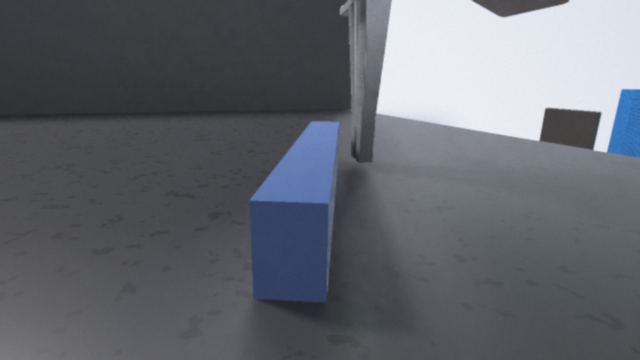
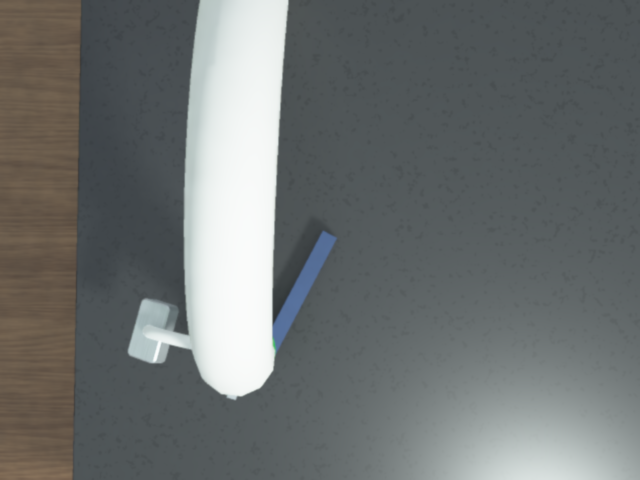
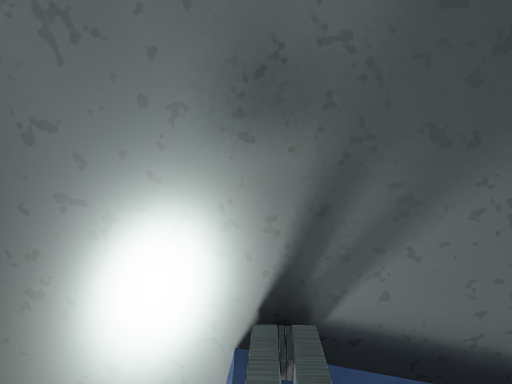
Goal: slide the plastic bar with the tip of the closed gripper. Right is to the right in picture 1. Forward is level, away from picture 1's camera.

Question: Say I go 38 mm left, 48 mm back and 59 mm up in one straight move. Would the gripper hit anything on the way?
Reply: Yes.
